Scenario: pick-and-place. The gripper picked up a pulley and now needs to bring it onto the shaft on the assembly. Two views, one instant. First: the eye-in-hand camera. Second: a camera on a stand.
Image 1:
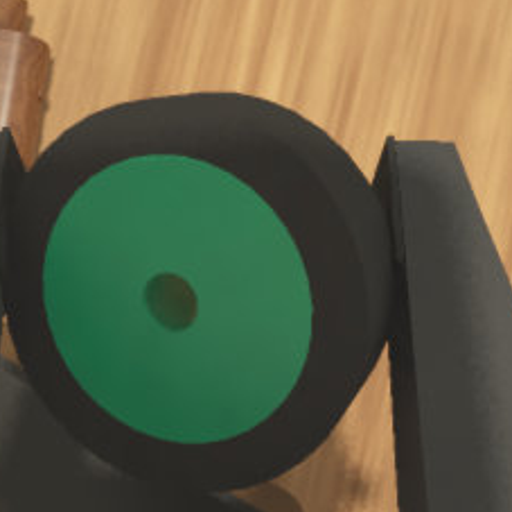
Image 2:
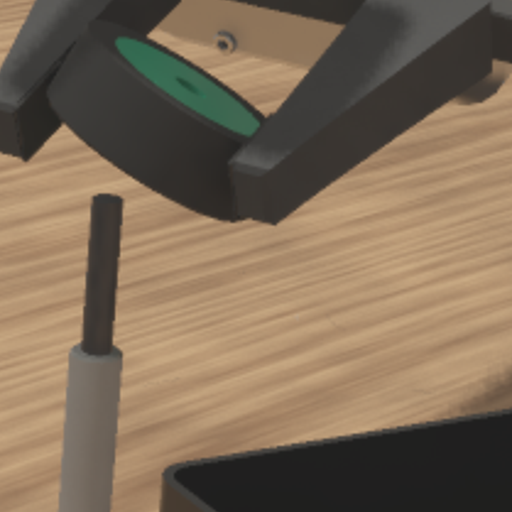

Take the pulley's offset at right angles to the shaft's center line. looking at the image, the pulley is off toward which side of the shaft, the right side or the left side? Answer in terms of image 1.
the left side

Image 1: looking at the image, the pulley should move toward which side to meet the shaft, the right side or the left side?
the right side

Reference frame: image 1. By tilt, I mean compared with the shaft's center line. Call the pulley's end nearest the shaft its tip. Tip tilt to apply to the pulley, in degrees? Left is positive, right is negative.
+23°

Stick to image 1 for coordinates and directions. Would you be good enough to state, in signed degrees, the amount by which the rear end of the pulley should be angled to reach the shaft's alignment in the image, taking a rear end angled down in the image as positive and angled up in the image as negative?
-15°

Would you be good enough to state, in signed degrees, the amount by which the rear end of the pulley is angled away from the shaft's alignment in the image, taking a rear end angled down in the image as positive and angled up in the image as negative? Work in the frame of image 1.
+15°
